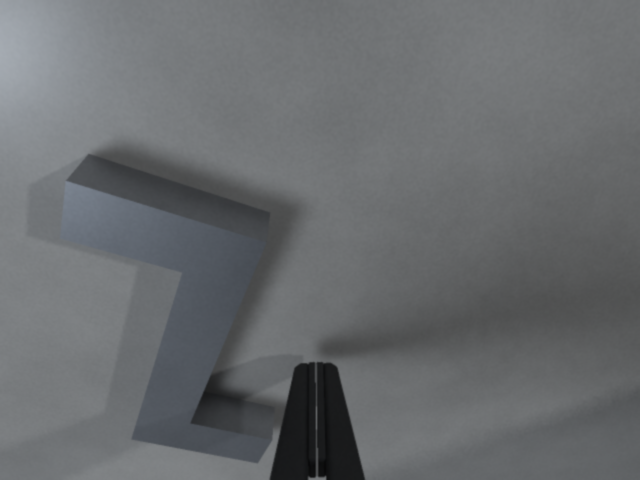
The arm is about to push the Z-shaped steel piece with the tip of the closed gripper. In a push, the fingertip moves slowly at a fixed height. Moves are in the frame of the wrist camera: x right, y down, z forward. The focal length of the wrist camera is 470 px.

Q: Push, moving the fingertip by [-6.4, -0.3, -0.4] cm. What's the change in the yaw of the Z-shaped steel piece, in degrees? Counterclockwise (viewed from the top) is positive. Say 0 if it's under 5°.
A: -38

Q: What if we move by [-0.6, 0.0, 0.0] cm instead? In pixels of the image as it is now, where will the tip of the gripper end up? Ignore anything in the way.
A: [295, 370]
